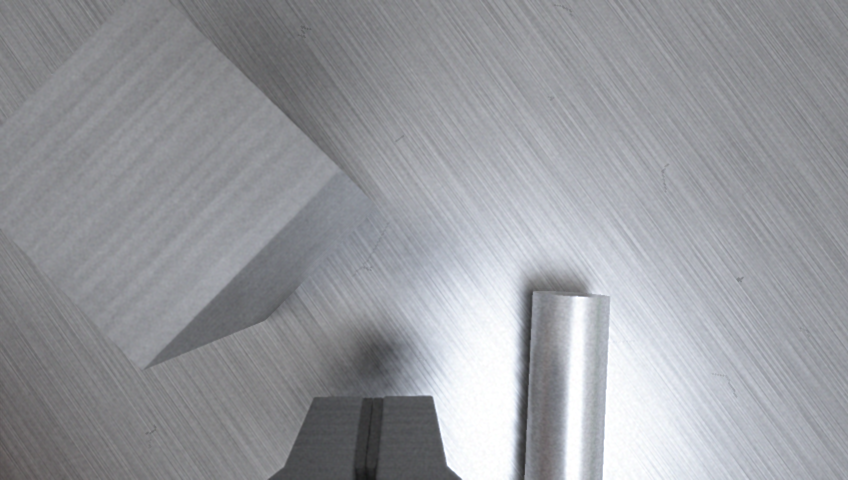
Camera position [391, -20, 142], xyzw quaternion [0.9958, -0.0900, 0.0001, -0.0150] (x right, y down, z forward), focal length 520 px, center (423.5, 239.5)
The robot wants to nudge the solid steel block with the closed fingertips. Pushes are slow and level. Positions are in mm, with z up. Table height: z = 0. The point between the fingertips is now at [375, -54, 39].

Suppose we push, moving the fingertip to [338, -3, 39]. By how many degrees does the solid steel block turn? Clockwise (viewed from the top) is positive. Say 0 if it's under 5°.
50

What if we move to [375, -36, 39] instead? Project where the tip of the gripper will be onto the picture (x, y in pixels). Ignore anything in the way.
[360, 351]
